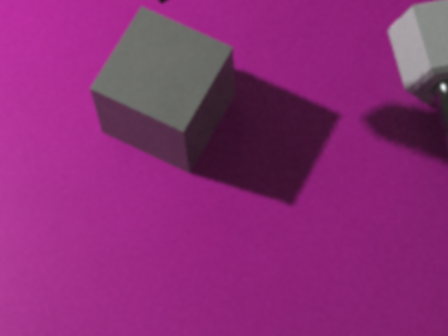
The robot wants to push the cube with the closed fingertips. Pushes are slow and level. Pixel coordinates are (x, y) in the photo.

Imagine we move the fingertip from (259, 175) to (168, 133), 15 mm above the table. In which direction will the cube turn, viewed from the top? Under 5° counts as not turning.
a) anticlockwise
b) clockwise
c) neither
b
